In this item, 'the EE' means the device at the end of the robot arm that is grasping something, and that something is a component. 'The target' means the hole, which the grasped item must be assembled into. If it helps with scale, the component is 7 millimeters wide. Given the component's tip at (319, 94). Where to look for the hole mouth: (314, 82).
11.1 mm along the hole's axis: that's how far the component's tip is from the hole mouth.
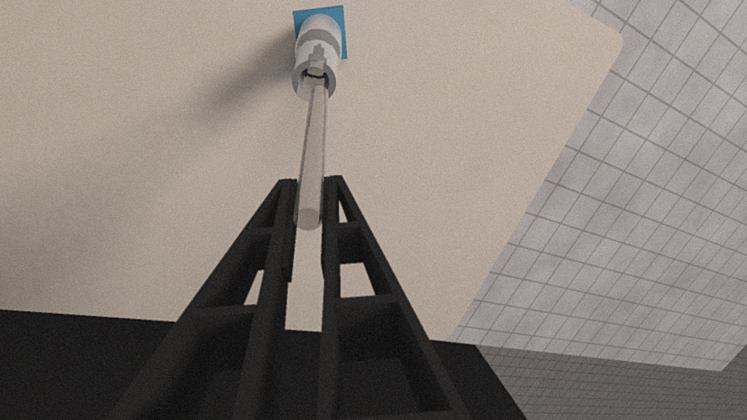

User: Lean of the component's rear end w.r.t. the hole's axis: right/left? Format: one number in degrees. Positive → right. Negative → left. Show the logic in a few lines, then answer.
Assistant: Leading end at (319, 94)
50 mm back along its center line: (313, 152)
If it were straight, that would be at (313, 152)
The difference has a component of 0.8 px right
At about 3.4 px/mm, that's 0.8 / 3.4 = 0.2 mm
Its rear end leans asin(0.2 / 50) = 0° that way
So: 0

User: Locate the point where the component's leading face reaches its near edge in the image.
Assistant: (320, 85)

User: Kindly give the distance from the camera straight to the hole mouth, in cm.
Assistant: 20.3 cm

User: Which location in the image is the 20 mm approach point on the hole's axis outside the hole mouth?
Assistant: (311, 99)

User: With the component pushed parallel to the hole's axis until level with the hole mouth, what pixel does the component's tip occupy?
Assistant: (320, 84)
